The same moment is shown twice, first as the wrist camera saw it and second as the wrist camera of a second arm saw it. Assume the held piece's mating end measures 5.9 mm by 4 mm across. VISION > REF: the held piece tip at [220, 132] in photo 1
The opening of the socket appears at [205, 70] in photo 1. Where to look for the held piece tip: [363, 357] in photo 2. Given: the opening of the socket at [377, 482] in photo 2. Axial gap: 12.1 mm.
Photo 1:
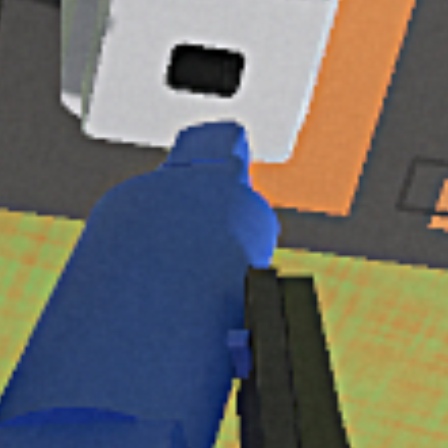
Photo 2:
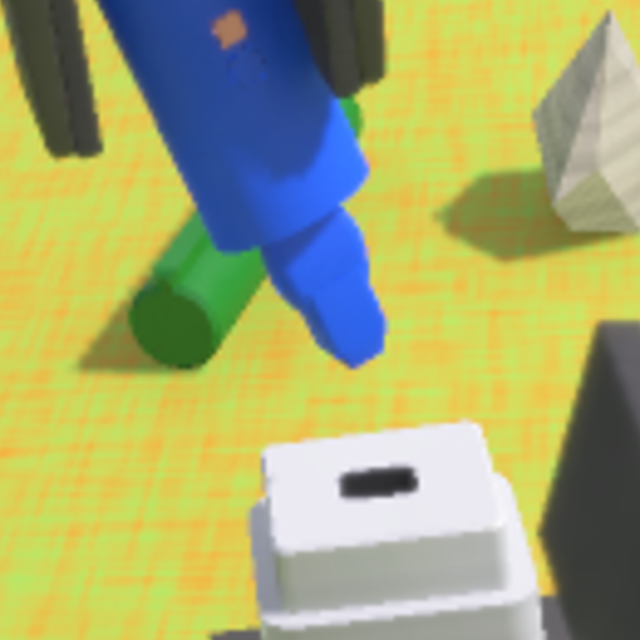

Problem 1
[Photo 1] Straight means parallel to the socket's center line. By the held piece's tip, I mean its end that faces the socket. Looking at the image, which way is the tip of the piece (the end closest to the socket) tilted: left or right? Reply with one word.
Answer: right

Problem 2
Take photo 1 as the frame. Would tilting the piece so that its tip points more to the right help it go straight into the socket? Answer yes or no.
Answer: no

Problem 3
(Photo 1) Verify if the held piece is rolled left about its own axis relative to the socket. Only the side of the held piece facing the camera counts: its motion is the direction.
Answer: Yes

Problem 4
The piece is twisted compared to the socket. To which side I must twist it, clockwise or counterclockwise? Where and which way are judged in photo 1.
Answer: Clockwise

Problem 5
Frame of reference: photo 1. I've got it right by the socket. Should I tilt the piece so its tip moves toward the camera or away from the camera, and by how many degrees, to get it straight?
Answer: Tip toward the camera, 6.4°

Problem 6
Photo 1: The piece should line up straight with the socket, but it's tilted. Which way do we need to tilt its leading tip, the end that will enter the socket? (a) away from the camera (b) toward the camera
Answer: b
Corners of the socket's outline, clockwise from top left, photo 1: [175, 44], [244, 54], [233, 96], [165, 86]
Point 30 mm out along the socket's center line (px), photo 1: [230, 271]
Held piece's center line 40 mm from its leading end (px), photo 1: [106, 419]
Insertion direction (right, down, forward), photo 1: [-0.05, -0.54, 0.84]
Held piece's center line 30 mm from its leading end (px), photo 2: [225, 67]
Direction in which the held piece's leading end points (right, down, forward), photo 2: [0.45, 0.85, 0.29]
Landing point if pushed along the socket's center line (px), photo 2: [379, 475]
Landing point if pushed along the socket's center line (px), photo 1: [210, 60]
